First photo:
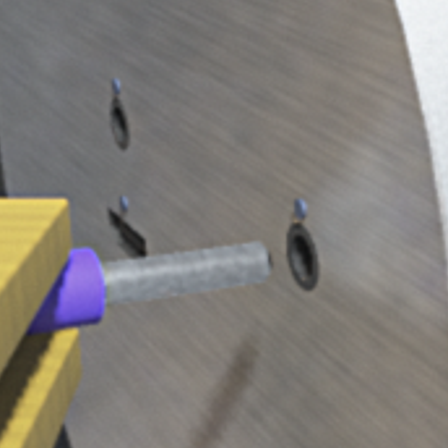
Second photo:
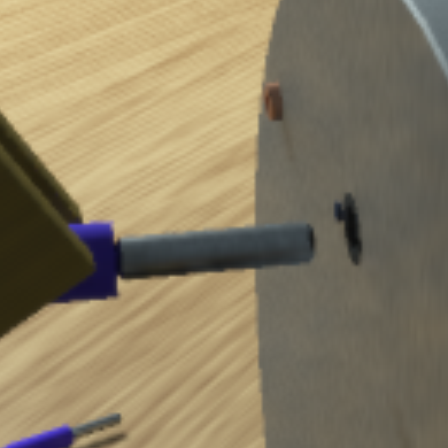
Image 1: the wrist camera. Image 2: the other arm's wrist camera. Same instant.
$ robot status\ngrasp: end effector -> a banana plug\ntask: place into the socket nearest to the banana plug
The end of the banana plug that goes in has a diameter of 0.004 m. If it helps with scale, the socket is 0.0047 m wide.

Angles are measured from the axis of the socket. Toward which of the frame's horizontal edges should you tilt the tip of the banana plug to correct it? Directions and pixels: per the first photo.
Toward the top edge

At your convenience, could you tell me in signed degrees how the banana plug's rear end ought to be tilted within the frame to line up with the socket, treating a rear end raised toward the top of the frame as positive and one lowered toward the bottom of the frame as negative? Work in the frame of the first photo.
-3.7°

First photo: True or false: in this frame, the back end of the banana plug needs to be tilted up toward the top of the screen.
False

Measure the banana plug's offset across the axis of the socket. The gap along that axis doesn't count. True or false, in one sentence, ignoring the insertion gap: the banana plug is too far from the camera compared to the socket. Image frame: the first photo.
True, it is too far from the camera.

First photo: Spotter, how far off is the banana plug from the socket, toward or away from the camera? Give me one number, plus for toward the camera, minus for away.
-0.7 mm

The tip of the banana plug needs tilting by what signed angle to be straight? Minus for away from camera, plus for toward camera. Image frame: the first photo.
+2.3°
